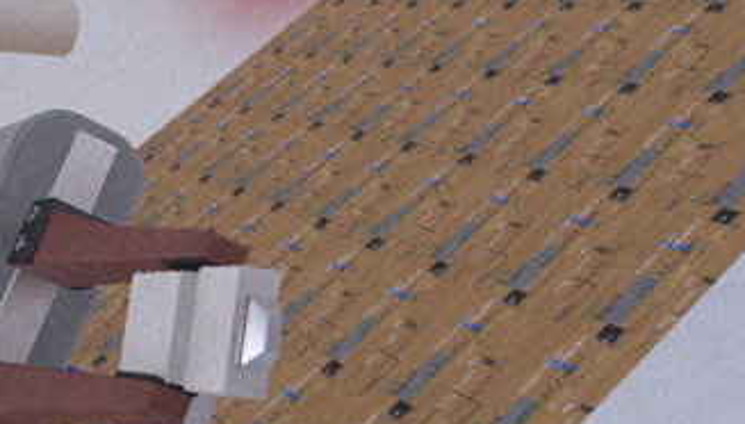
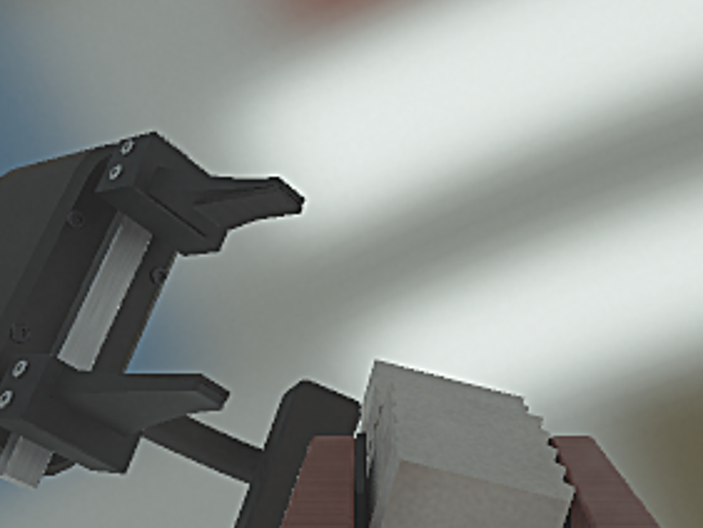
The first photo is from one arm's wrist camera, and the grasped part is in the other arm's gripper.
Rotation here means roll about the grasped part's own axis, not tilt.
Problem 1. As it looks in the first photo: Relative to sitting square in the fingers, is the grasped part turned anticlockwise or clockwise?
Anticlockwise
